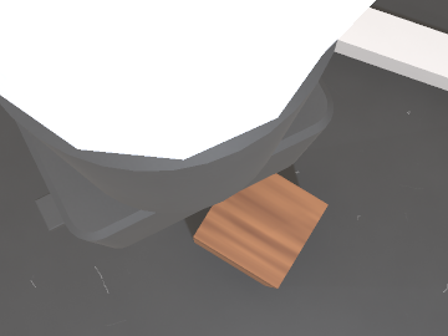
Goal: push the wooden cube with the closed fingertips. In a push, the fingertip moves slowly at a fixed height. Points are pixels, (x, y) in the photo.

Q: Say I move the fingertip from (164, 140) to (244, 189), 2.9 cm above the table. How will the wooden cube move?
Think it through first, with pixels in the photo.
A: In the photo, it goes mostly right.
The center of mass is at (255, 225).
The push's line passes above the center of mass.
Pushing right, above the center of mass, turns it clockwise.
Answer: It slides, and turns clockwise by about 20° (seen from above).
